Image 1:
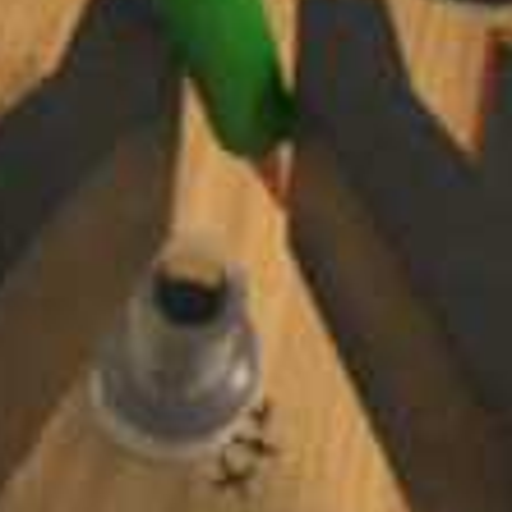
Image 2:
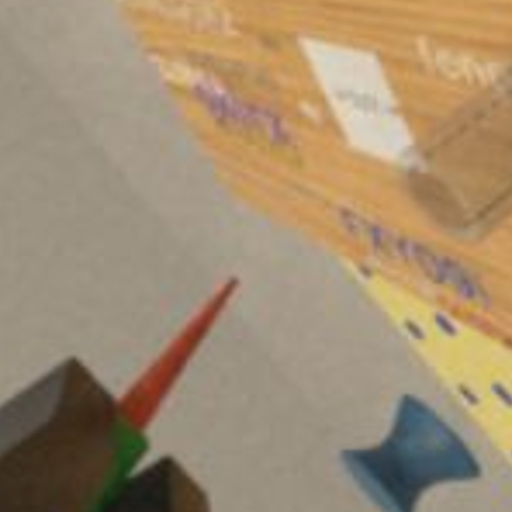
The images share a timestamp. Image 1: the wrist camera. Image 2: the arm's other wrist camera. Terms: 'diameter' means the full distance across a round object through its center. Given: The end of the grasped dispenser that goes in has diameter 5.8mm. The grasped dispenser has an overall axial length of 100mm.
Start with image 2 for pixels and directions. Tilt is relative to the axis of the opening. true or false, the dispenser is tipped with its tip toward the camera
true
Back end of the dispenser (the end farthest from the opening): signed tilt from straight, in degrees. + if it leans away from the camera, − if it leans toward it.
4.5°
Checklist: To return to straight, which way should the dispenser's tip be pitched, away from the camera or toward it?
The tip should be pitched 4.5° away from the camera.
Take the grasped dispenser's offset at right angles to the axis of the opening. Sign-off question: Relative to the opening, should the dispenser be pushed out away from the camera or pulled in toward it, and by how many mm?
Out away from the camera, 3.6 mm
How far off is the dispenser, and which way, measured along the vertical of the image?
9.2 mm toward the top
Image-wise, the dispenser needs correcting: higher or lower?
Lower
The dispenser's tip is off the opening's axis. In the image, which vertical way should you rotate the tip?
Down
